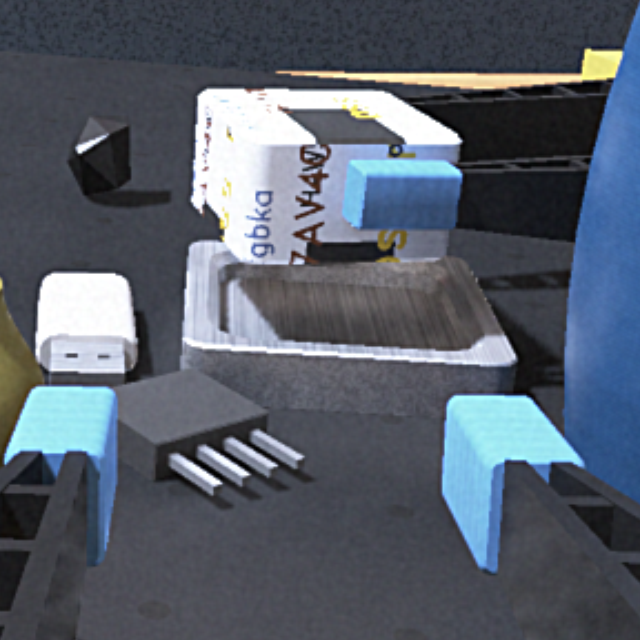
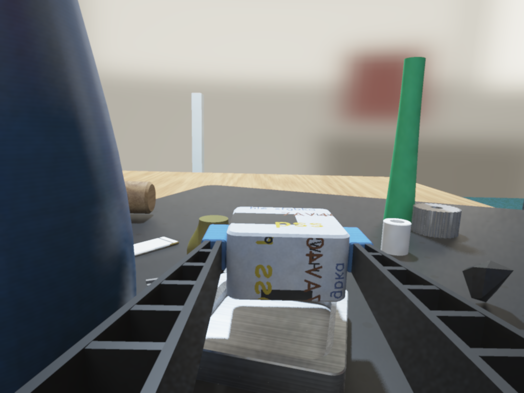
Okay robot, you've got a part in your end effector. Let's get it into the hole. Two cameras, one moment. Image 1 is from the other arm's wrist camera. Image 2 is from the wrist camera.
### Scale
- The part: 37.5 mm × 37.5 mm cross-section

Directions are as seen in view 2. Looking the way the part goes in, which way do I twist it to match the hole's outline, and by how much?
Clockwise, 15°

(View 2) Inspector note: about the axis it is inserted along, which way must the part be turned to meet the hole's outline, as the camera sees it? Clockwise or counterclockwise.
clockwise

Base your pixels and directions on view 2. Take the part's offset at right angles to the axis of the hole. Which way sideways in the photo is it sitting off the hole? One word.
right

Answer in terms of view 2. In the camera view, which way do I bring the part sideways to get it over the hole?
To the left

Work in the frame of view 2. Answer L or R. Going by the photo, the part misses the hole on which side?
R

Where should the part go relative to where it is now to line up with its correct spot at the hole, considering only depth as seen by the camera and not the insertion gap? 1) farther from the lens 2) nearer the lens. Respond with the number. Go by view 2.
2

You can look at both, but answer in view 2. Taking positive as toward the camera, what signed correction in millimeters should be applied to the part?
+4 mm
